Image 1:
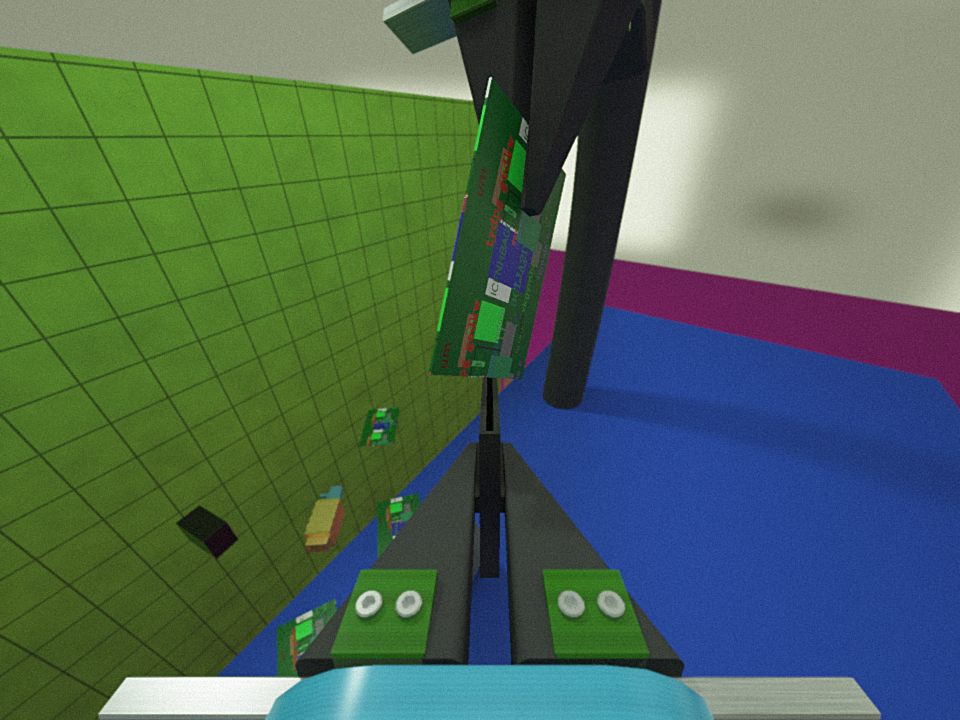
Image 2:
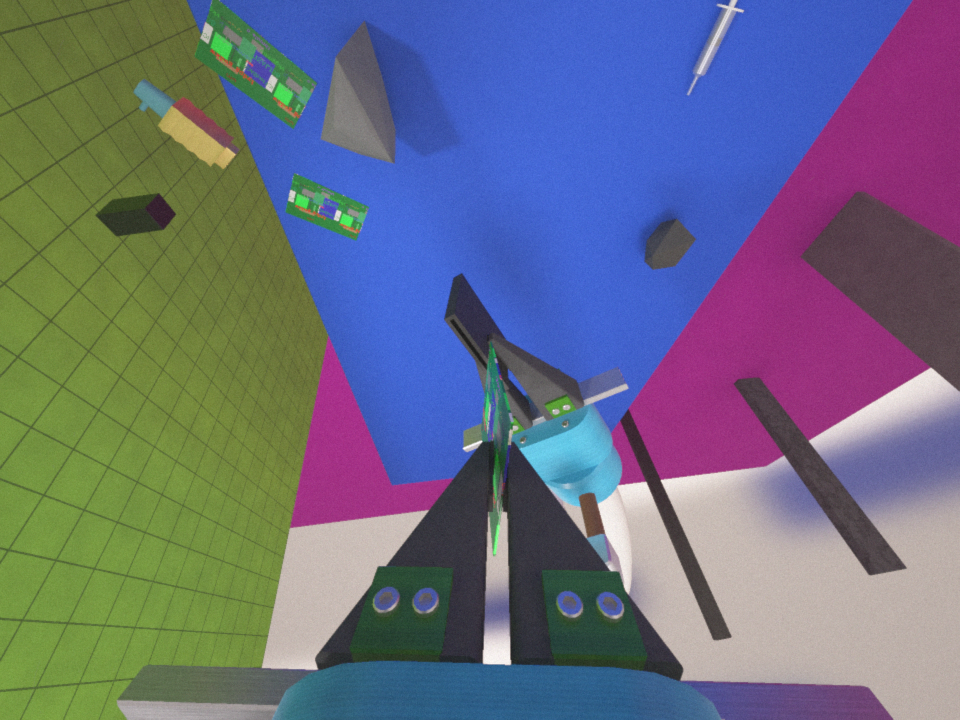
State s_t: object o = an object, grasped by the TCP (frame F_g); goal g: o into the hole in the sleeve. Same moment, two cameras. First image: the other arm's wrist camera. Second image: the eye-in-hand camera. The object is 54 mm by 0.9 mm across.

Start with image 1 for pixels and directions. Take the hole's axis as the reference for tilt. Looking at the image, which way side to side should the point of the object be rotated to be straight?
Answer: Right
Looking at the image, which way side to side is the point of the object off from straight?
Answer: Left
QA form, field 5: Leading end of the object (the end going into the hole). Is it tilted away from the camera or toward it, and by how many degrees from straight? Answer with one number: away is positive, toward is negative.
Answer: -11.7°
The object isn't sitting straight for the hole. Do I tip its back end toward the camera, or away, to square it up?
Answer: Toward
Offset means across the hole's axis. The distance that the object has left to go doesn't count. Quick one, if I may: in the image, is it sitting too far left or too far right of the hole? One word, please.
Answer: left
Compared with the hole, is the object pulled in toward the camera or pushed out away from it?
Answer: Pulled in
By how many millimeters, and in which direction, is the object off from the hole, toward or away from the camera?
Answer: 12 mm toward the camera
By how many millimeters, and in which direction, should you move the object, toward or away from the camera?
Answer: 12 mm away from the camera
